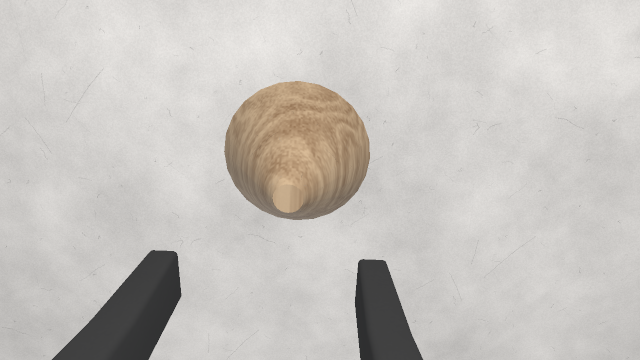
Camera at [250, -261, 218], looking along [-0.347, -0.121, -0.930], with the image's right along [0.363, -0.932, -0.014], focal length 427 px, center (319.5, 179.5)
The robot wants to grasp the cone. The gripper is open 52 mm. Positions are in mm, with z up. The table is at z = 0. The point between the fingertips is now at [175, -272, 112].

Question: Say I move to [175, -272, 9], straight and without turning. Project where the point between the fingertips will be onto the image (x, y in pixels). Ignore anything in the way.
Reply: [293, 163]

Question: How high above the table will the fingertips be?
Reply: 9 mm

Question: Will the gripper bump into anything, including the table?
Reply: Yes.
